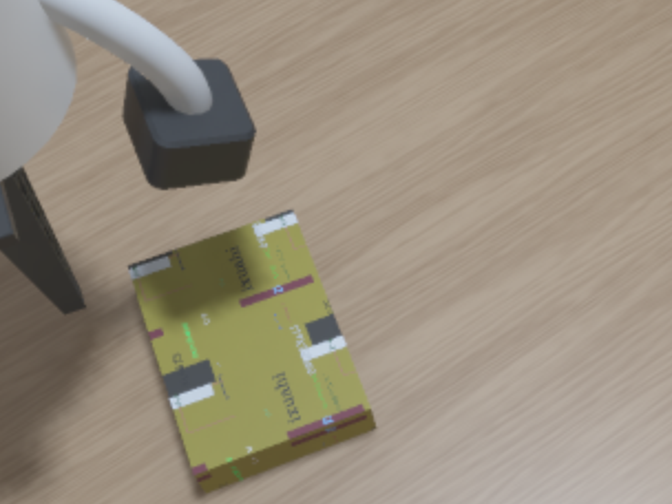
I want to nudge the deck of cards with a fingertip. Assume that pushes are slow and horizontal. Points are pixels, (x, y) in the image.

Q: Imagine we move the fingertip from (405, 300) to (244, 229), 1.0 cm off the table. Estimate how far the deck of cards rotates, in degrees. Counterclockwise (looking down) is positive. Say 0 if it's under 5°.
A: 22
